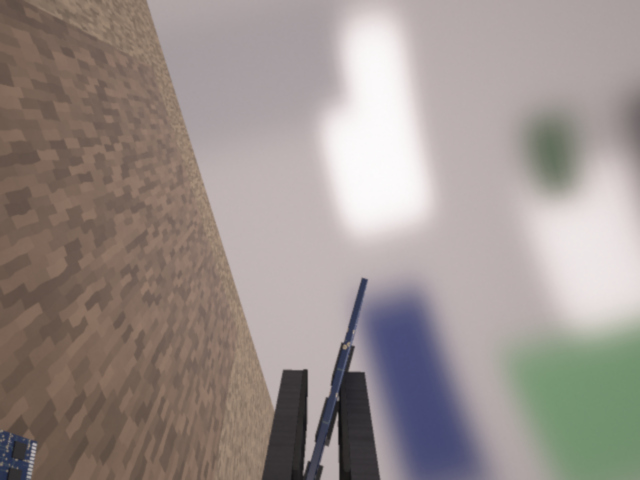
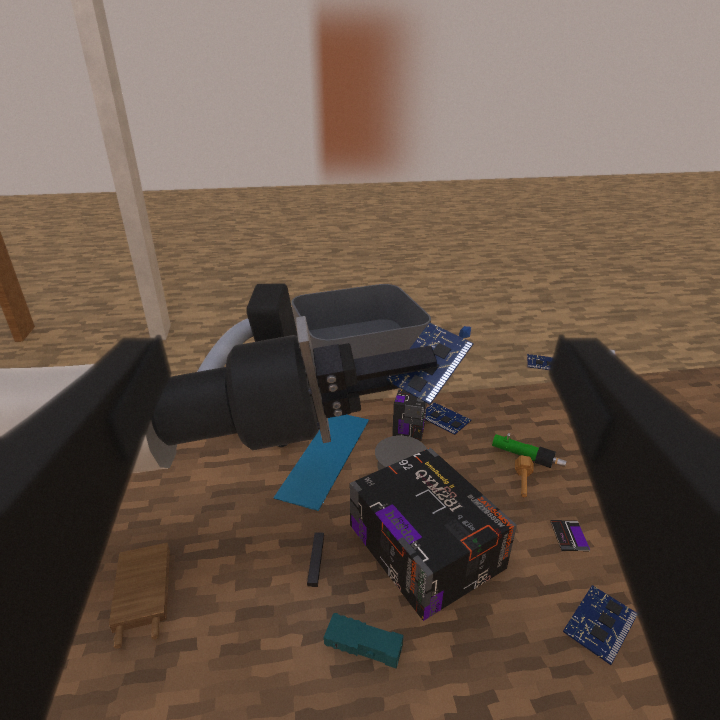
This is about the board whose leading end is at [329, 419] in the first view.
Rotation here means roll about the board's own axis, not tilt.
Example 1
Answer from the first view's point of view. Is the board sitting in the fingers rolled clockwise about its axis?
Yes
